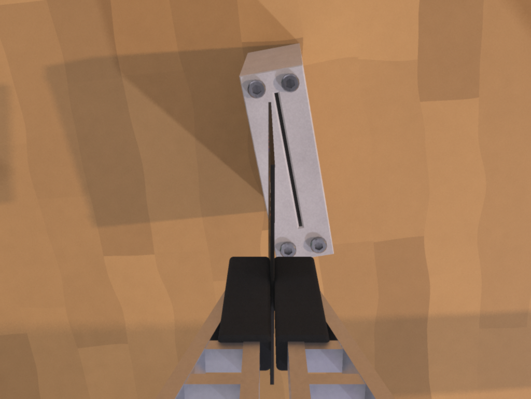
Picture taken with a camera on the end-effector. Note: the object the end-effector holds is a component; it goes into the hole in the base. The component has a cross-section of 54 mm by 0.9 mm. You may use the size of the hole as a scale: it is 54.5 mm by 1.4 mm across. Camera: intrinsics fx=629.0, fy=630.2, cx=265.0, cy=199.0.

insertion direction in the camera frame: [0.03, -0.37, 0.93]
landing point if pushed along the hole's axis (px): [270, 162]
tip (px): [269, 178]
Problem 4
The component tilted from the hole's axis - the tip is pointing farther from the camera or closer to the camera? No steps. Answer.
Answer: farther
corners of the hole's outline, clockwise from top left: [274, 96], [278, 95], [301, 224], [298, 225]
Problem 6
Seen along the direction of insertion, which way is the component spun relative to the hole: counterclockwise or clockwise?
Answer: It's spun clockwise.
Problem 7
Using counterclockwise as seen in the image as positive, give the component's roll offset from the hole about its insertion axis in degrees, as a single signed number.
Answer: -10.7
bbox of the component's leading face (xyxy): [268, 106, 271, 245]
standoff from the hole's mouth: 18.3 mm
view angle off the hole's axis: 18.3 degrees
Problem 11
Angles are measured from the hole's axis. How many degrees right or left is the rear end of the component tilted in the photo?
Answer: 1.7° right.
